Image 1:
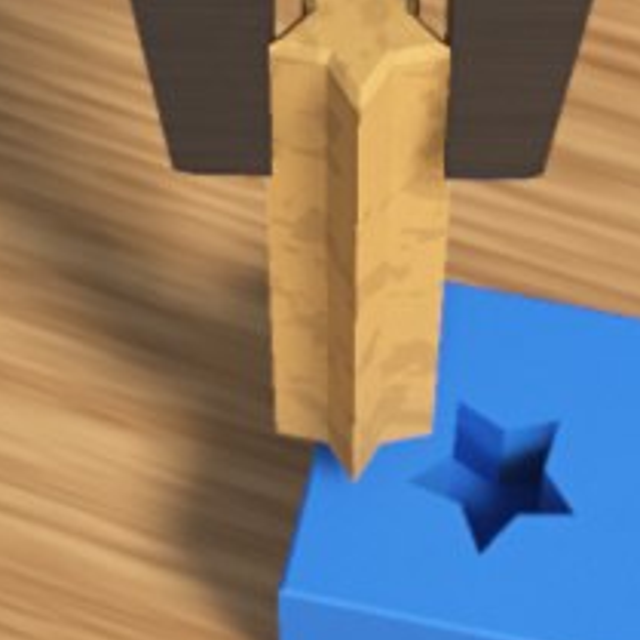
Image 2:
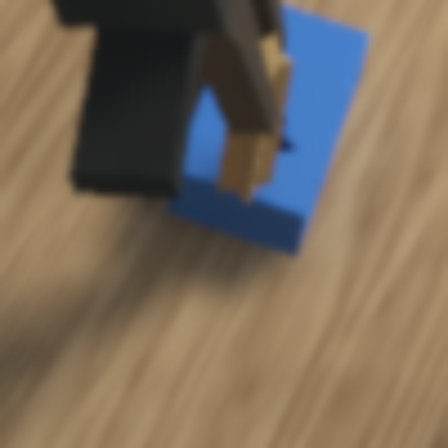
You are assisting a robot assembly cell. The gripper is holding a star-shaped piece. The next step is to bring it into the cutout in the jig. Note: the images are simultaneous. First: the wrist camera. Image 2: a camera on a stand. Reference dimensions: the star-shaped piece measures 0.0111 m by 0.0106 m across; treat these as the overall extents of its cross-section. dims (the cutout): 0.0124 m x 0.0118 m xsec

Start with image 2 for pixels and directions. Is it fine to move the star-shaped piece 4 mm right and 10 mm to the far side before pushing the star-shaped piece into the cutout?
No. Roll the star-shaped piece 12 degrees clockwise, as seen from its top. Then make that move, and slide it straight in.

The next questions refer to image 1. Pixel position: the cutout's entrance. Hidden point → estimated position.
[496, 473]

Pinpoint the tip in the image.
[354, 414]

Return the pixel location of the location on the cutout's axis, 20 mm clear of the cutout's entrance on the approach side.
[513, 336]

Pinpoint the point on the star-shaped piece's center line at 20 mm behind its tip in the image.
[356, 271]

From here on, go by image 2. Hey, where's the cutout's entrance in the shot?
[267, 139]

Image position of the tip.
[242, 179]

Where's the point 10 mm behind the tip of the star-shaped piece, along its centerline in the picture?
[246, 154]

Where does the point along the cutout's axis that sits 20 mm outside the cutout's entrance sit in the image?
[276, 88]

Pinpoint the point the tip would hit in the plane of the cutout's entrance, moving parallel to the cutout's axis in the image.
[241, 182]

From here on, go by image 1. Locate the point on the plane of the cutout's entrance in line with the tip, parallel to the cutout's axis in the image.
[354, 423]
